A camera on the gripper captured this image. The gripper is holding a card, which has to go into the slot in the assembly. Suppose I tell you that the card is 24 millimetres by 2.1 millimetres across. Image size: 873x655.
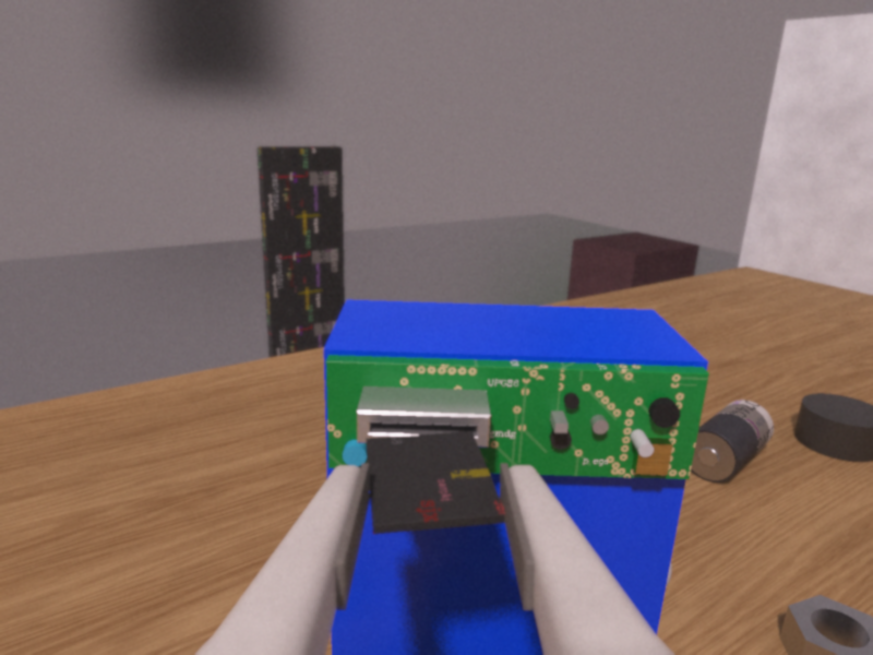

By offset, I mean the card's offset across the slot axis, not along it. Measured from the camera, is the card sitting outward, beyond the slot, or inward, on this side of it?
Outward
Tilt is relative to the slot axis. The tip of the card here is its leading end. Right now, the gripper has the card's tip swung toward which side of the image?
Left
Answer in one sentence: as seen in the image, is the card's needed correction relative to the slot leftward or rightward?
Its needed correction is rightward.
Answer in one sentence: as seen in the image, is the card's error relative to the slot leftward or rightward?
Its error is leftward.
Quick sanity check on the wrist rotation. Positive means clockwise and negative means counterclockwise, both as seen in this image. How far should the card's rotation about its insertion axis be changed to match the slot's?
2°
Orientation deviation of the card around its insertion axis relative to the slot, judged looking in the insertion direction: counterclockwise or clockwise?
counterclockwise
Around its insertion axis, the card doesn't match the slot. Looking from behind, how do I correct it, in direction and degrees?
Clockwise by 2°
